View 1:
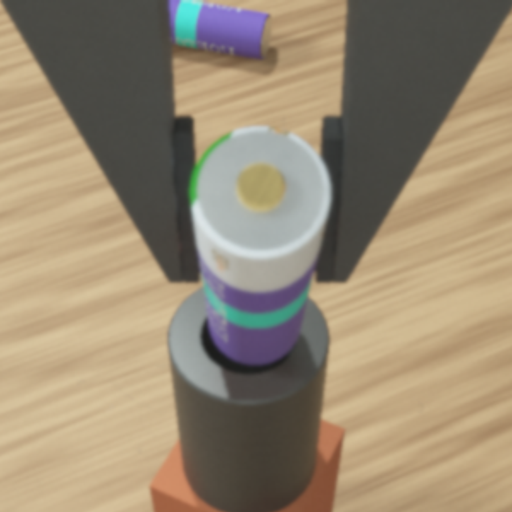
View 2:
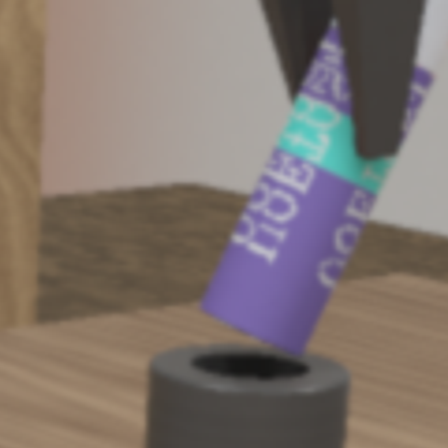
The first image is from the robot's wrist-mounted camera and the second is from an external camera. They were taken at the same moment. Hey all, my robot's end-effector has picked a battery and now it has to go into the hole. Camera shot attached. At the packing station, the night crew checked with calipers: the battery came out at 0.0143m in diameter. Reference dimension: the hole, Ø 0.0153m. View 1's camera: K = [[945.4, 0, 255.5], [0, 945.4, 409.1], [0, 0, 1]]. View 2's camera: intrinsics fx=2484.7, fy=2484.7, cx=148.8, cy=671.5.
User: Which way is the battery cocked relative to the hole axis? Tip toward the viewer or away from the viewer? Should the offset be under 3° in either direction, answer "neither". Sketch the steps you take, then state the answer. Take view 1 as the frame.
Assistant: If it were straight, the battery would be seen about 39° from end-on
It's seen about 15° from end-on
Its rear end leans 39 - 15 = 24° toward the viewer, so its tip points away from the viewer
So: Away
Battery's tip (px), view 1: [255, 319]
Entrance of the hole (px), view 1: [248, 335]
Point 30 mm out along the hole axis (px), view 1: [247, 193]
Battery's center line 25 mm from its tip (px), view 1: [257, 268]
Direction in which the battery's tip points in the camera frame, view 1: [-0.01, 0.17, 0.99]
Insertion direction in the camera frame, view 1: [0.00, 0.55, 0.84]
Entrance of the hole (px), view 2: [250, 365]
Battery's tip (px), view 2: [249, 333]
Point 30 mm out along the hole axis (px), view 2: [266, 124]
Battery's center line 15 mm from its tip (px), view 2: [301, 224]
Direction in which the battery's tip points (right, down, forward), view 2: [-0.42, 0.89, 0.18]
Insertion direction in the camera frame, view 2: [-0.05, 0.94, 0.34]
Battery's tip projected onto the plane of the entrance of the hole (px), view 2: [247, 363]
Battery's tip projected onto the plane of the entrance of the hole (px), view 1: [255, 335]
